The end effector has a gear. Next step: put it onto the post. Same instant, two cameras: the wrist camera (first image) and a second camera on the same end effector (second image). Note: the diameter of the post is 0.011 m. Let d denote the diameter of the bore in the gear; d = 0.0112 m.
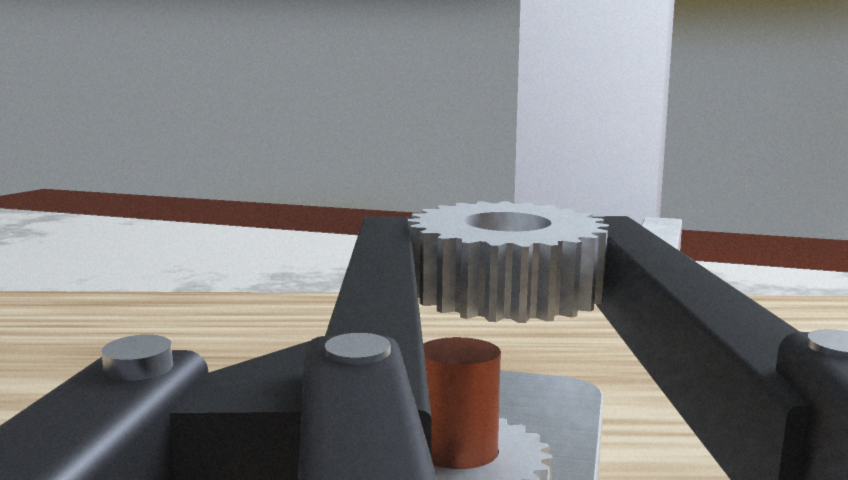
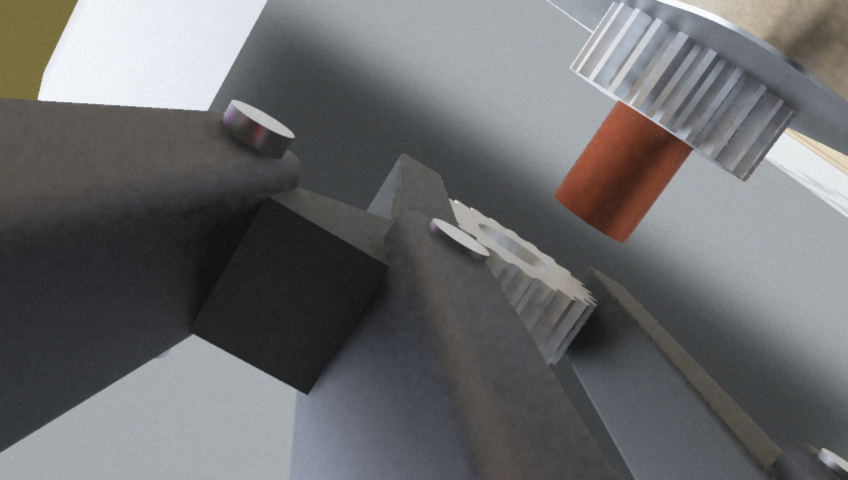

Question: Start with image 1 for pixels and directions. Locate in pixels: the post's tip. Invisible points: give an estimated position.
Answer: [459, 350]
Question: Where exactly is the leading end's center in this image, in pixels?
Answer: [504, 289]
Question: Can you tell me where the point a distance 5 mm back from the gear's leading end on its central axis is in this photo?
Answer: [506, 252]
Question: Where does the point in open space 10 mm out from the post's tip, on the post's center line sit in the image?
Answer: [460, 276]
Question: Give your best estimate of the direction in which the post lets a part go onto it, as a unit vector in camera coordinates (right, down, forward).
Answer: [-0.01, 0.98, 0.20]
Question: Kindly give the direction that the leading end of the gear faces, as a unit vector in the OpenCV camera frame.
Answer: [-0.01, 0.97, 0.25]
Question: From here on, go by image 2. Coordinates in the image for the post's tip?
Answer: [588, 218]
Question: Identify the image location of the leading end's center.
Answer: [514, 247]
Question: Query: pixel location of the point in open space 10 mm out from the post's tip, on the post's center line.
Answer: [544, 280]
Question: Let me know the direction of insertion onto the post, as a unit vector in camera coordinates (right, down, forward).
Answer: [0.53, -0.81, -0.25]
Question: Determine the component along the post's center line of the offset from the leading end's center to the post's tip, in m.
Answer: 0.008
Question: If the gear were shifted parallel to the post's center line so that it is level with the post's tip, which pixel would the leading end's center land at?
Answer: [551, 194]
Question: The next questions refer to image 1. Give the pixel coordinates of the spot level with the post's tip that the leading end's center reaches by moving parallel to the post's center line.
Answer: [503, 349]
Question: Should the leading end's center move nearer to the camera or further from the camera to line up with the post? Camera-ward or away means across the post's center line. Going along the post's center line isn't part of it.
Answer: Nearer
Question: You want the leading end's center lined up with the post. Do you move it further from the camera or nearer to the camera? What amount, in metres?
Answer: 0.001 m nearer
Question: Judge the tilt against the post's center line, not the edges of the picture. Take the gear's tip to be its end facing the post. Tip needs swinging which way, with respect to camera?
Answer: Toward the camera.
